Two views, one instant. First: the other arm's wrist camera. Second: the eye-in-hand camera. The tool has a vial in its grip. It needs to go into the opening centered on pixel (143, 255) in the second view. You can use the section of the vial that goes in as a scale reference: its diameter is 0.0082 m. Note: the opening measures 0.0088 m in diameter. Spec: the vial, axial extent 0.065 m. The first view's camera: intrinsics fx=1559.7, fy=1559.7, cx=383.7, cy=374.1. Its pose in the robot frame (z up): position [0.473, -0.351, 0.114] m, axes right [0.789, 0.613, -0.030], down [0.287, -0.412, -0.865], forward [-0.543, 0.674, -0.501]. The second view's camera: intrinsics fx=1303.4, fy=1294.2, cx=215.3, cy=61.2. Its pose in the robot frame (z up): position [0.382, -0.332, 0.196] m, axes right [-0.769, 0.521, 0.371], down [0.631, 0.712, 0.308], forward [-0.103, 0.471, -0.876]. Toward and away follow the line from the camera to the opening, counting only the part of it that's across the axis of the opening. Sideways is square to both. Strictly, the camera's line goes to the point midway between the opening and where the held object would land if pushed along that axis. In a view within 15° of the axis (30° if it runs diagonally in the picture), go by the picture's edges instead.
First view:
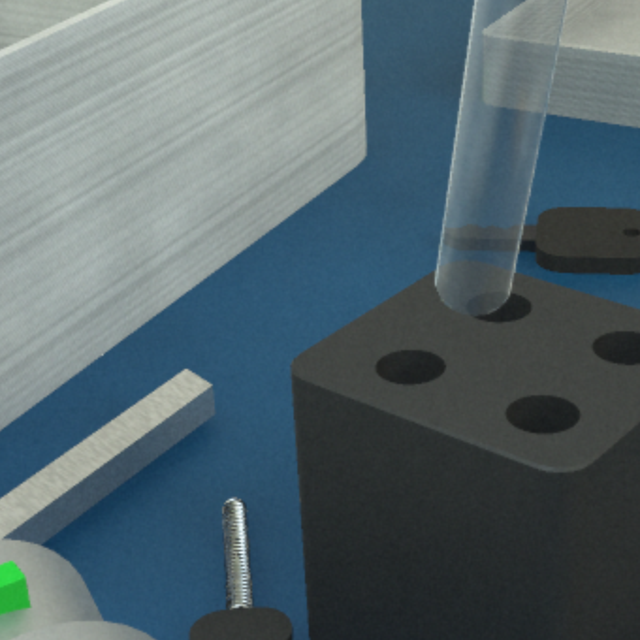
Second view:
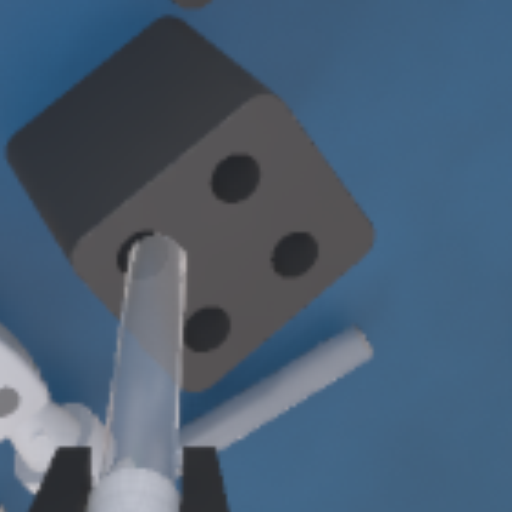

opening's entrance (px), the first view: [542, 414]
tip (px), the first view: [471, 289]
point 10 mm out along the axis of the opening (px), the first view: [544, 339]
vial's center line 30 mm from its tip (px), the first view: [509, 72]
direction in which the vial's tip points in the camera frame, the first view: [-0.07, 0.63, 0.78]
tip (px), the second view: [157, 257]
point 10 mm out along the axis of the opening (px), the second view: [163, 283]
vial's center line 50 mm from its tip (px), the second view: [138, 470]
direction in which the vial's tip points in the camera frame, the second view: [0.00, -0.32, 0.95]
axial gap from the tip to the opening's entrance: 20.5 mm
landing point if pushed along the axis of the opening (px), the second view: [114, 200]
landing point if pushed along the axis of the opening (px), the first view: [472, 450]
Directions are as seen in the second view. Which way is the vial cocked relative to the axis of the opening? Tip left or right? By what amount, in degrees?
right, 18°
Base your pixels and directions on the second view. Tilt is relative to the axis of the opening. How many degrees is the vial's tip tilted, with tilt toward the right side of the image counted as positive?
18°
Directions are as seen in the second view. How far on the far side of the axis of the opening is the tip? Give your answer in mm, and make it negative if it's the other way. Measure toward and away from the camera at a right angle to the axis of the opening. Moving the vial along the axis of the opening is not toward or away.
-11.4
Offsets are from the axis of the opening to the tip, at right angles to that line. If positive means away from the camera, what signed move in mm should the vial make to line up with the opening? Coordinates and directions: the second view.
+11.4 mm
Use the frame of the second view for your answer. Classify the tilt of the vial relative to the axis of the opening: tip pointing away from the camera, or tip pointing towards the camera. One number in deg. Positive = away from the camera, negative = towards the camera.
+12
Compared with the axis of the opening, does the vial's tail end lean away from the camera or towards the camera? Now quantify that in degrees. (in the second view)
towards, 12°
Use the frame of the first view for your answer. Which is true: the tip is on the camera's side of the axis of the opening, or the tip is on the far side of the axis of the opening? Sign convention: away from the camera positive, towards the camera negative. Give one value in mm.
-8.2
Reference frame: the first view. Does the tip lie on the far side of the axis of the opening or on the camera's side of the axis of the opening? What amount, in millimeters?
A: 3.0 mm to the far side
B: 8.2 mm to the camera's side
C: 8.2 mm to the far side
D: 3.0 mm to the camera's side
B
